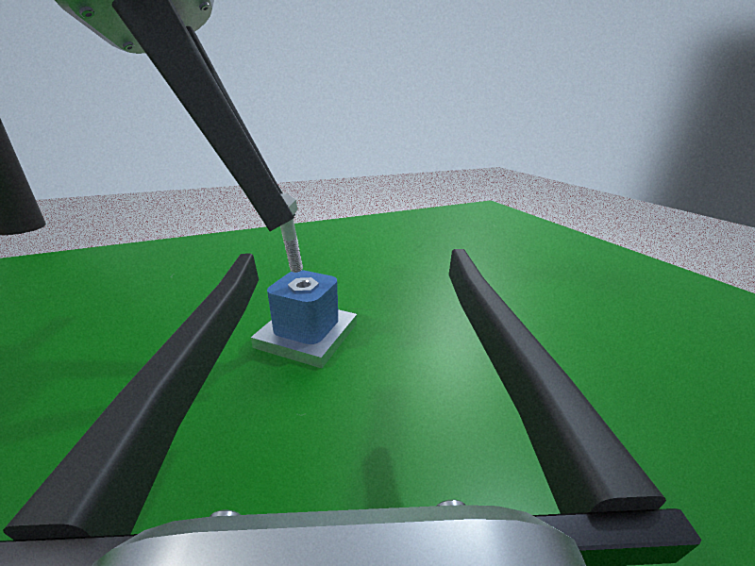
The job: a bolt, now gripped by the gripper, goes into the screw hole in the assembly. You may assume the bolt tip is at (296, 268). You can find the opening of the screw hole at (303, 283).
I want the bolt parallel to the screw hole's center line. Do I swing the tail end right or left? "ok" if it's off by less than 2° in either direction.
right
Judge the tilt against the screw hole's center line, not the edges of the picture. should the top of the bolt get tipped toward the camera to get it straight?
no
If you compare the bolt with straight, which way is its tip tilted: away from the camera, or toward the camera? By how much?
Away from the camera, 17 degrees
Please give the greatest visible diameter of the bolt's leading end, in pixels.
13 px
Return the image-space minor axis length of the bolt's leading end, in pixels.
8 px
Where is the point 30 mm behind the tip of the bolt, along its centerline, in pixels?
(288, 229)
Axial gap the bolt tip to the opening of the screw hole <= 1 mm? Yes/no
no
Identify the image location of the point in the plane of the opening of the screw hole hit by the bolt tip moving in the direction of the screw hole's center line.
(298, 284)
